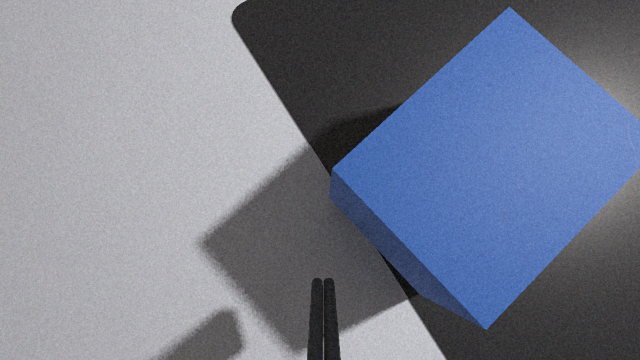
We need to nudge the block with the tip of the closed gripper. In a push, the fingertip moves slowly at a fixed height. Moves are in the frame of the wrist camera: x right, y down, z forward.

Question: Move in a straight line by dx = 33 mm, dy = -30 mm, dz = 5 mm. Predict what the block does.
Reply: It slides along with almost no turn.
